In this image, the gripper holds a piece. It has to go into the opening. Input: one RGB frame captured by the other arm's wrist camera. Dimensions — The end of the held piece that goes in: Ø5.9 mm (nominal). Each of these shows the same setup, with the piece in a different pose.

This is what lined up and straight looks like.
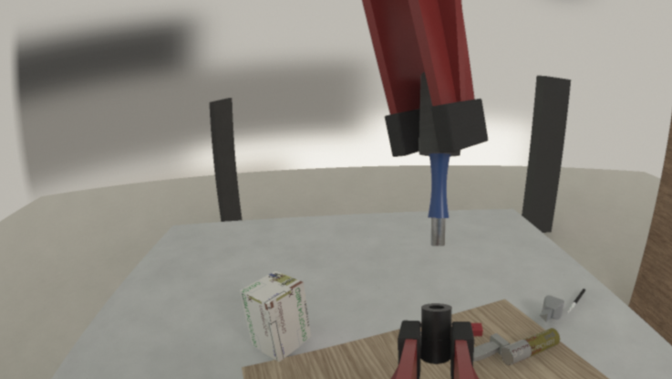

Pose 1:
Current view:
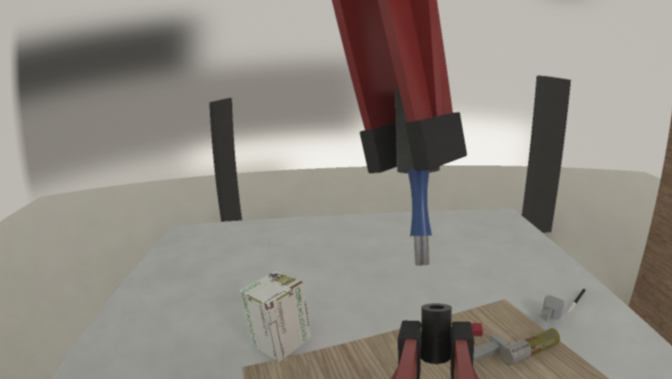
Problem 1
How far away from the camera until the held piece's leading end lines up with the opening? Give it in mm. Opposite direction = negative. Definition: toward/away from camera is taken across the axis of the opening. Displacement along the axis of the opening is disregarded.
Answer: 7.7

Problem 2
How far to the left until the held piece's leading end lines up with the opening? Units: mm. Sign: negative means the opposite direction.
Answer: -6.3

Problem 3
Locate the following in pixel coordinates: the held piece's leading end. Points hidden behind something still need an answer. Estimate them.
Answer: [422, 264]

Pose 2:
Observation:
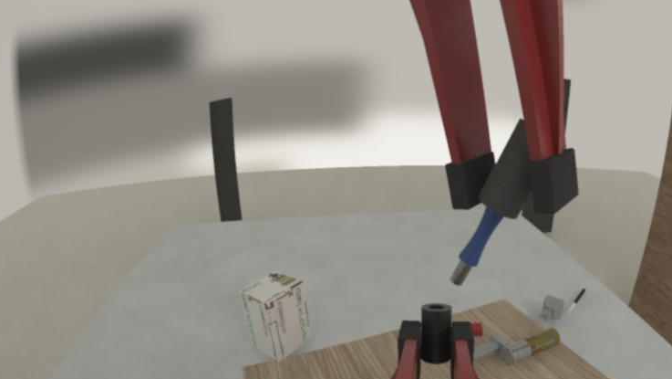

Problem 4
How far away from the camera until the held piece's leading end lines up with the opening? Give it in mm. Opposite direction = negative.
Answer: -2.1

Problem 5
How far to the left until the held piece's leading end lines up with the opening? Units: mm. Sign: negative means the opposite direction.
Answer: 8.0

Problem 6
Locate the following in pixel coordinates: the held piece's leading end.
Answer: [455, 281]
